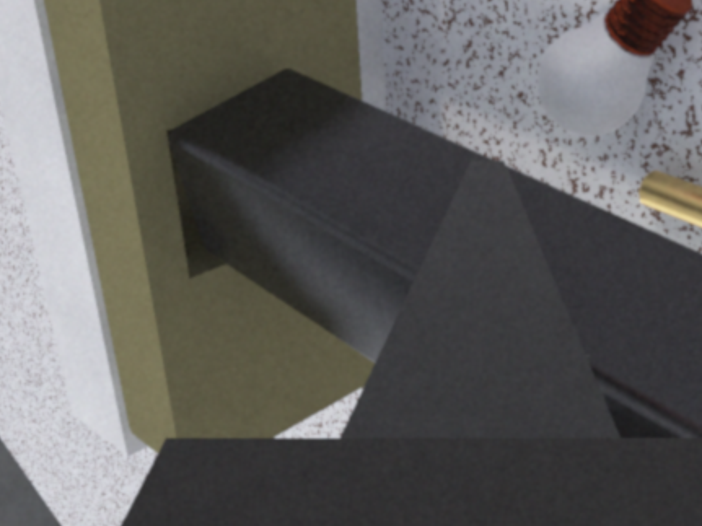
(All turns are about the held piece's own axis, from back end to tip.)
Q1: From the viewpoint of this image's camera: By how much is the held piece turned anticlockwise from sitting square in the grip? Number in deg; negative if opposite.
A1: 13.7

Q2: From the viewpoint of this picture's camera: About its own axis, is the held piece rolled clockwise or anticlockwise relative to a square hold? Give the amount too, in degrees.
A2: 13.7° anticlockwise

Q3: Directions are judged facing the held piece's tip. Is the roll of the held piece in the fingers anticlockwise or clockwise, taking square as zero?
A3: Clockwise

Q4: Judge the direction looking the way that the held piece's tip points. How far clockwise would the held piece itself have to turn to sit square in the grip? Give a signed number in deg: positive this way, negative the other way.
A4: 13.7
